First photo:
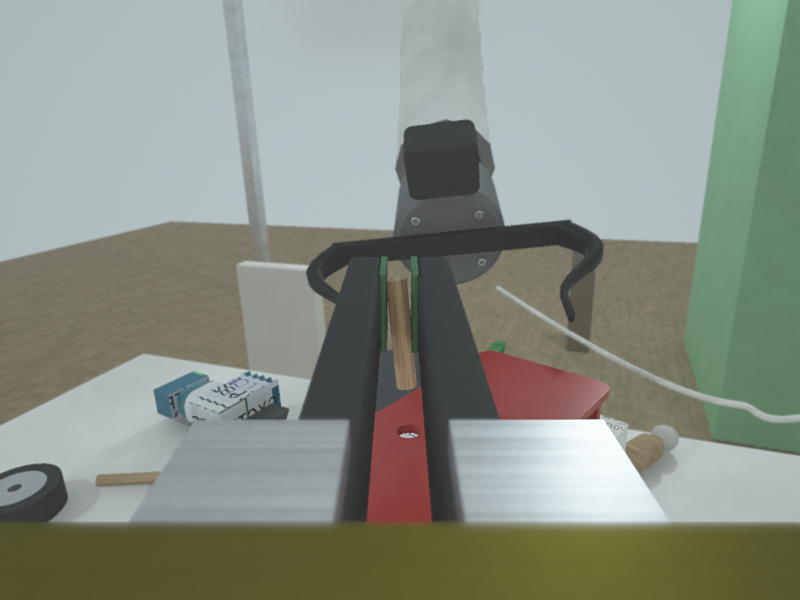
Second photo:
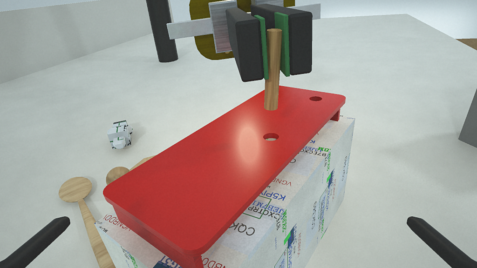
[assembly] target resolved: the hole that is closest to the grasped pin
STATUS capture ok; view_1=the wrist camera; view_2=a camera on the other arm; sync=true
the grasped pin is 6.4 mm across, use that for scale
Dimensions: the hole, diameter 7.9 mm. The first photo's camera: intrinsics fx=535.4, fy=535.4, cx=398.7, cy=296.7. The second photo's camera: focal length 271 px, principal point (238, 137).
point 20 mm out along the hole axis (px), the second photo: (269, 99)
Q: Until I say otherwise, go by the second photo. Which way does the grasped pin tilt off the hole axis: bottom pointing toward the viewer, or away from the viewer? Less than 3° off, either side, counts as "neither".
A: neither
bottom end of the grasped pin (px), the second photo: (270, 107)
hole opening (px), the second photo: (271, 136)
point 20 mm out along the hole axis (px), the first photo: (407, 375)
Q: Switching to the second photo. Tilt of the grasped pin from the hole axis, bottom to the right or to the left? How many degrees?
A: 4° left
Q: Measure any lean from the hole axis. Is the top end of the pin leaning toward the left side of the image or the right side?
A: Right side
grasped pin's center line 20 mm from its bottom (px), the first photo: (400, 325)
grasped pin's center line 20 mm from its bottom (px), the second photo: (272, 65)
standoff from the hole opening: 16 mm
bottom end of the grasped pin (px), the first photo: (406, 385)
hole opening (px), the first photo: (408, 431)
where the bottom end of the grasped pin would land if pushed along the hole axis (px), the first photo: (408, 430)
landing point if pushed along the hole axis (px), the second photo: (271, 137)
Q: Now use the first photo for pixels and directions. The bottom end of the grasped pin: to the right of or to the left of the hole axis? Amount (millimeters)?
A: 0 mm
